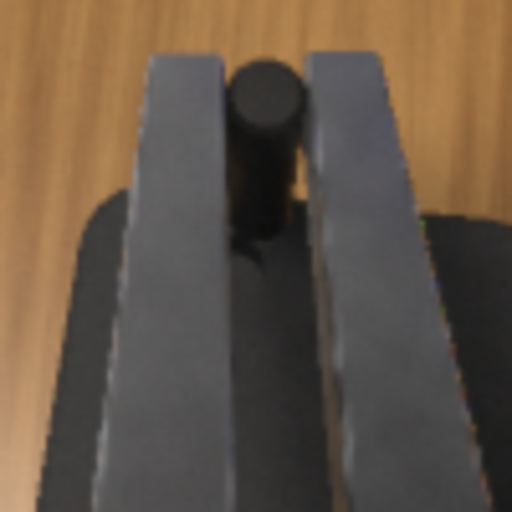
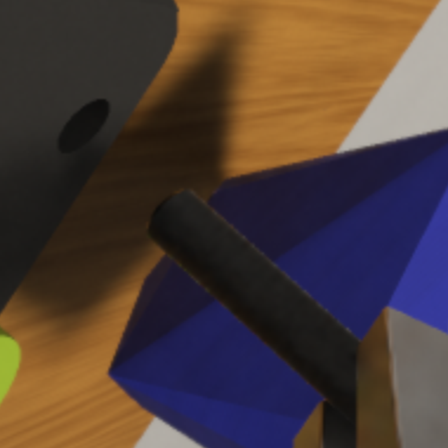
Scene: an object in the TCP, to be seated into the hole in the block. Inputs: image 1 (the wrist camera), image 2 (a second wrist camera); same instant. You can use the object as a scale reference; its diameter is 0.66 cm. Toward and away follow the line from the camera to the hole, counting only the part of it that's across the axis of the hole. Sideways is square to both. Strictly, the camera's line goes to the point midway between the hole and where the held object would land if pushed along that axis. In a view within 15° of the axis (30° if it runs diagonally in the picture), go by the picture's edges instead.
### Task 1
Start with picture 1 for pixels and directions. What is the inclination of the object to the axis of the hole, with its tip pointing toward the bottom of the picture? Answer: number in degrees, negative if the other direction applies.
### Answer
0
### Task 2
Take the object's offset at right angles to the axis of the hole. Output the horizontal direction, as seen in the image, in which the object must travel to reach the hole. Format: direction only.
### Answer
left
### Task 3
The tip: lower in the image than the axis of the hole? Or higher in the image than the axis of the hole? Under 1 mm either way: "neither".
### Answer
higher
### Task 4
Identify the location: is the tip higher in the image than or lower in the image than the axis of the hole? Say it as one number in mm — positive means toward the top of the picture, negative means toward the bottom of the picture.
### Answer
3.1
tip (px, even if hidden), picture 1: (258, 211)
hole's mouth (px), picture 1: (230, 266)
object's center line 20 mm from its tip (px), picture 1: (262, 153)
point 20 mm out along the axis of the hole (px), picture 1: (230, 219)
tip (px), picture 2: (166, 210)
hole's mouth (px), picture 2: (84, 126)
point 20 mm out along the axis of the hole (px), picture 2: (220, 248)
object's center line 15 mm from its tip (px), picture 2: (269, 303)
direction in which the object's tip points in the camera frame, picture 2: [-0.74, -0.60, 0.29]
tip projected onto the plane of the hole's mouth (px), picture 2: (90, 142)
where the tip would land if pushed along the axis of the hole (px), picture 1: (256, 238)
